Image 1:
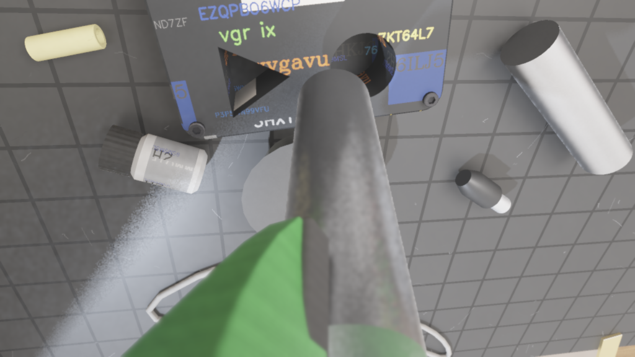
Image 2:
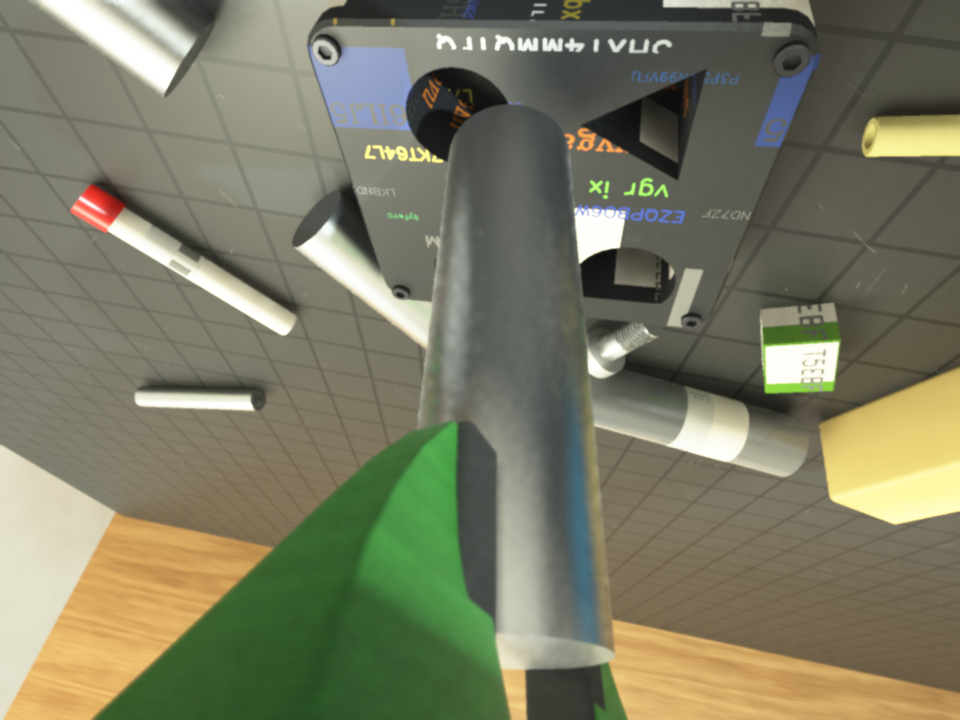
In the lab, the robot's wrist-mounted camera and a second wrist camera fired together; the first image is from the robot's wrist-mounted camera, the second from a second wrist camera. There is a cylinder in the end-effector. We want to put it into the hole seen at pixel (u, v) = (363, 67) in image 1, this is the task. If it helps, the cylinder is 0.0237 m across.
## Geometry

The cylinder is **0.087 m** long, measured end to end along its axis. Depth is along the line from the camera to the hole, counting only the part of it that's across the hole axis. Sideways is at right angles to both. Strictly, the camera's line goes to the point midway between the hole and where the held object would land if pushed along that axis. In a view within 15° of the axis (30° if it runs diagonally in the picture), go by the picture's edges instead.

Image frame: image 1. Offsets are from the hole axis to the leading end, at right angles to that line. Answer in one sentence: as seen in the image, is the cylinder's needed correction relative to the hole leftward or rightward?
Its needed correction is rightward.
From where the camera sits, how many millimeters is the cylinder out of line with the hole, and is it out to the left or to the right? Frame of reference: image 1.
14.8 mm, to the left
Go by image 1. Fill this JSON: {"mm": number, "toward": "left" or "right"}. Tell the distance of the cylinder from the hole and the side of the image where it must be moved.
{"mm": 14.8, "toward": "right"}
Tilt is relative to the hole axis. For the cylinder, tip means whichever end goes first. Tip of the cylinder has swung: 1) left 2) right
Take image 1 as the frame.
2
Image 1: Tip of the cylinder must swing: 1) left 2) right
1
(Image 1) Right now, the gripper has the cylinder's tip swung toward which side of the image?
Right
